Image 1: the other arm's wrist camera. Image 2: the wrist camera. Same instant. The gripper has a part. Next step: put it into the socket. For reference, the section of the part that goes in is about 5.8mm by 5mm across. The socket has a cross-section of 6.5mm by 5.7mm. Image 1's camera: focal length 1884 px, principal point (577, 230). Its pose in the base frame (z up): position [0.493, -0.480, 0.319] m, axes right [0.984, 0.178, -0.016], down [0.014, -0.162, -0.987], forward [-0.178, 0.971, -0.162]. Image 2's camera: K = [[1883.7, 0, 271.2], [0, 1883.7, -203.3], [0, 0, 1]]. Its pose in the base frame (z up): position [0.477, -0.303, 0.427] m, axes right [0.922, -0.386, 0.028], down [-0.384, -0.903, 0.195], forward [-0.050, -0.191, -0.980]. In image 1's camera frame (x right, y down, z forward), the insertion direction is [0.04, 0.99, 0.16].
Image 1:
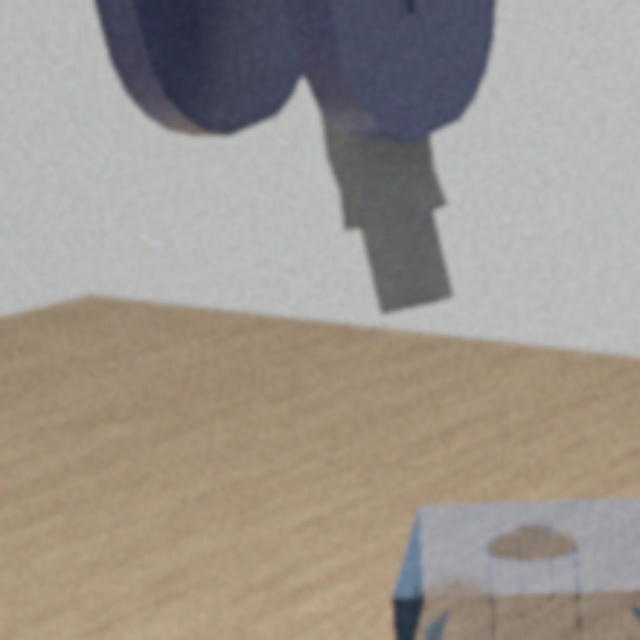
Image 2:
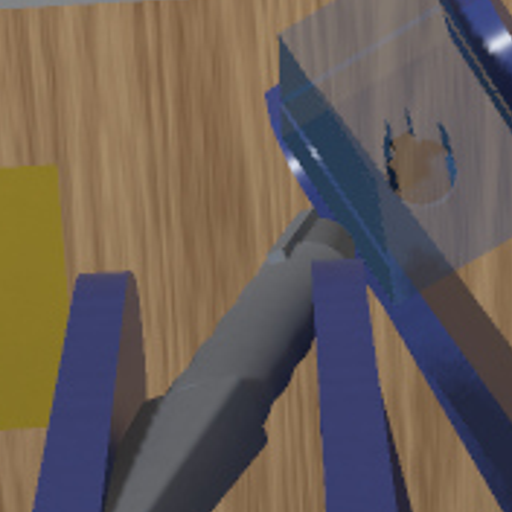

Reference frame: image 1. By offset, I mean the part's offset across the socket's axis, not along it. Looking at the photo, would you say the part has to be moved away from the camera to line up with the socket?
No
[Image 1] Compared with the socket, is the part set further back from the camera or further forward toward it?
Further back
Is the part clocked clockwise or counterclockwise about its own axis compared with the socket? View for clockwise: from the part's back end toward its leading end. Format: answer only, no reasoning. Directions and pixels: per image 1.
clockwise
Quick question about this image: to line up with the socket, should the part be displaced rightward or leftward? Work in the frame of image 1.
It should be displaced rightward.
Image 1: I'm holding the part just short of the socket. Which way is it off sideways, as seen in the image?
Left.
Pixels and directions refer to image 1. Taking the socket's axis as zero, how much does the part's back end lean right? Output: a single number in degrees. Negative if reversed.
-11
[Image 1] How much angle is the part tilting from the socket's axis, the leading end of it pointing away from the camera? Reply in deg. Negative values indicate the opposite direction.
-13
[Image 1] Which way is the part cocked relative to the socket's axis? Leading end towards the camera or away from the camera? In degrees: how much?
towards, 13°
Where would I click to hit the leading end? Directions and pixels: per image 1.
(417, 305)
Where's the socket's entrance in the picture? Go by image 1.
(532, 544)
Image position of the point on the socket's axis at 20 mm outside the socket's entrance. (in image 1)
(517, 239)
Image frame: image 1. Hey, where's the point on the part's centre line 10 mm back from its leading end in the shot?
(381, 159)
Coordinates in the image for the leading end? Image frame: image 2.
(323, 248)
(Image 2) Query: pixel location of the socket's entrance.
(422, 173)
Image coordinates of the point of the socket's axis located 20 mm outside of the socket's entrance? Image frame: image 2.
(445, 285)
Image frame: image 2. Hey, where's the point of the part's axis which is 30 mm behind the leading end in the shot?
(199, 430)
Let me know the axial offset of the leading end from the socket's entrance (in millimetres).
15 mm
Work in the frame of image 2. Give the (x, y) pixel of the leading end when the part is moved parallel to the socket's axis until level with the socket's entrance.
(317, 168)
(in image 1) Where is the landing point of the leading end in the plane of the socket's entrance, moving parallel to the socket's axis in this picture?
(429, 523)
